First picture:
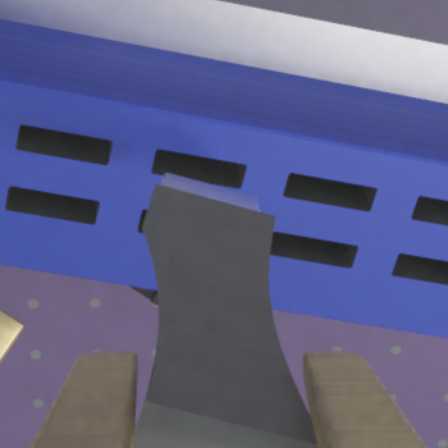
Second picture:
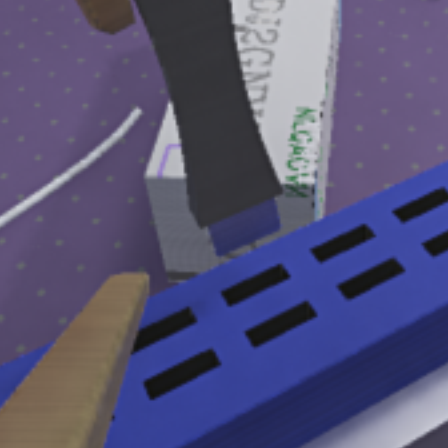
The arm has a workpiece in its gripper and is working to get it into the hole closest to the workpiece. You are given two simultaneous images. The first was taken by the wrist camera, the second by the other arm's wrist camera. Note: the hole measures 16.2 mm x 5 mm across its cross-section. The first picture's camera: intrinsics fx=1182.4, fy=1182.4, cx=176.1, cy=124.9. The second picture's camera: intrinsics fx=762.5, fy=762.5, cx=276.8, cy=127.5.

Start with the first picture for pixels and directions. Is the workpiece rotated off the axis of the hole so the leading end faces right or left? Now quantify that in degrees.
1° right

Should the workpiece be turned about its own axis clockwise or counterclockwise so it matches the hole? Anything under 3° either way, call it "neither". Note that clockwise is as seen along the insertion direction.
Counterclockwise

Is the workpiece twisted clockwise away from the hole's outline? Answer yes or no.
Yes

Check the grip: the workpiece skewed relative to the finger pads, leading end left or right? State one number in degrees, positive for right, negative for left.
0

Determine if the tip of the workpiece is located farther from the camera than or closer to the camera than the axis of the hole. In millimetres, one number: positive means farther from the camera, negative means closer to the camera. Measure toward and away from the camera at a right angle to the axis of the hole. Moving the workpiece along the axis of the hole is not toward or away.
-2.4

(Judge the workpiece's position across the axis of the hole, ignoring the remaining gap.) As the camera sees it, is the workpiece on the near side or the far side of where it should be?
the near side

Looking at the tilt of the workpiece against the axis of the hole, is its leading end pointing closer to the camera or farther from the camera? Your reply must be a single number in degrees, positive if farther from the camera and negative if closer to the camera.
8

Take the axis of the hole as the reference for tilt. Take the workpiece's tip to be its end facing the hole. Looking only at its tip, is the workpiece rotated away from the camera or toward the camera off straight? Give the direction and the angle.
Away from the camera, 8°

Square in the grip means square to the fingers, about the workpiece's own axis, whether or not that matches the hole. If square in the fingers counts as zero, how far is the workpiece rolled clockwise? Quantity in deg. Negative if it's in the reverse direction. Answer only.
16
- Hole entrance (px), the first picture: (199, 169)
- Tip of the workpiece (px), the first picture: (207, 195)
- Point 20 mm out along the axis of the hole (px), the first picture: (205, 227)
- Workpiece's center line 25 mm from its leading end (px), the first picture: (211, 258)
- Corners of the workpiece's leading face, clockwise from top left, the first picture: (166, 172), (254, 196), (246, 218), (159, 195)
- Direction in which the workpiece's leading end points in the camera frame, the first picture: [0.00, -0.30, 0.95]
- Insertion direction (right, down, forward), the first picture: [-0.03, -0.43, 0.90]
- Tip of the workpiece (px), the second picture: (246, 237)
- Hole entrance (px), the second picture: (255, 284)
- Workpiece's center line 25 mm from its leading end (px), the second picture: (223, 150)
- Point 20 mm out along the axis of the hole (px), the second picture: (249, 228)
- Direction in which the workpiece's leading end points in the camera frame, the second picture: [0.16, 0.78, 0.60]
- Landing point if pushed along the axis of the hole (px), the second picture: (250, 276)
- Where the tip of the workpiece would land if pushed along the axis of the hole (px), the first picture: (202, 156)
